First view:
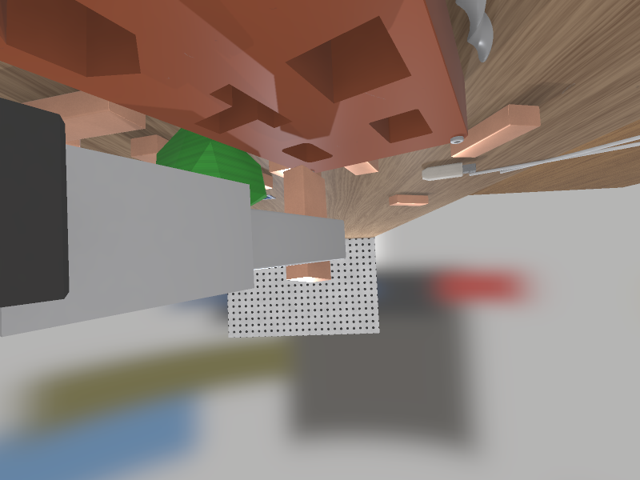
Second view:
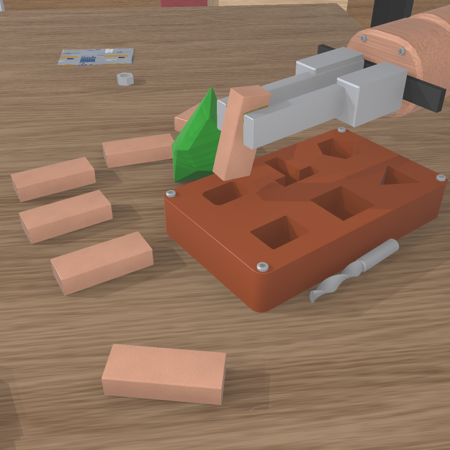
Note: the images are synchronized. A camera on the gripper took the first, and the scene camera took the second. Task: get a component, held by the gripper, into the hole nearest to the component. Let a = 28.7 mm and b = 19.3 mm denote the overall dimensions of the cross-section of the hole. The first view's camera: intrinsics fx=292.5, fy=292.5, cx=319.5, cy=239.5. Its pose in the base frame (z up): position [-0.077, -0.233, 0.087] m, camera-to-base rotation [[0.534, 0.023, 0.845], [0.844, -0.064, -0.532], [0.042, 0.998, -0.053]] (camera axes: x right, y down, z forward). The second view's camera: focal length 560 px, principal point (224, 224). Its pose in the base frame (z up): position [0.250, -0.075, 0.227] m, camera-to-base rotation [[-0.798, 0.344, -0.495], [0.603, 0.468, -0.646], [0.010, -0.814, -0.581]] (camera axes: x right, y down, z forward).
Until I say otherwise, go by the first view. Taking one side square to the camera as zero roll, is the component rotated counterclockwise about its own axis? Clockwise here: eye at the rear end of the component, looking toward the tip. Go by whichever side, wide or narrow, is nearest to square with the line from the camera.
yes

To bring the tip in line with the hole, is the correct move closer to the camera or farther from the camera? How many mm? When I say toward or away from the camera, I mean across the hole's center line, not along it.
farther, 3.5 mm

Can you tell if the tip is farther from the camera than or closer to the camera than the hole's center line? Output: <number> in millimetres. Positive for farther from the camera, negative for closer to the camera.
-3.5

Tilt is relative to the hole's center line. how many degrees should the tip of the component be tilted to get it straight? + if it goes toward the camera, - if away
+11.0°

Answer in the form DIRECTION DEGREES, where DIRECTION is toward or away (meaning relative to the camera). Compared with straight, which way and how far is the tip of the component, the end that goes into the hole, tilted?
away 11.0
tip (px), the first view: (304, 175)
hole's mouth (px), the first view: (308, 153)
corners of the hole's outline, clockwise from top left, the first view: (278, 150), (307, 141), (335, 156), (308, 163)
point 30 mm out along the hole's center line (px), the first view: (310, 206)
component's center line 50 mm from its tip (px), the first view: (308, 265)
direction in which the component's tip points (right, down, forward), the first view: [-0.06, -0.97, 0.24]
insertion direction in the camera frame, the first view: [-0.04, -1.00, 0.05]
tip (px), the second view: (231, 173)
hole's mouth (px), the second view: (225, 193)
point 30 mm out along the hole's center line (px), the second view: (226, 152)
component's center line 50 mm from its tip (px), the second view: (248, 102)
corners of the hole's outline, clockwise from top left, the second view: (199, 193), (234, 180), (251, 192), (217, 206)
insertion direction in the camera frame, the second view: [-0.01, 0.81, 0.58]
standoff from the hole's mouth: 13.6 mm
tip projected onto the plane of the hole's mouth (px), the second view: (230, 191)
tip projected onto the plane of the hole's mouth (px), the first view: (303, 151)

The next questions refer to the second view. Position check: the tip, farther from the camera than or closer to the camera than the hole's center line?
farther
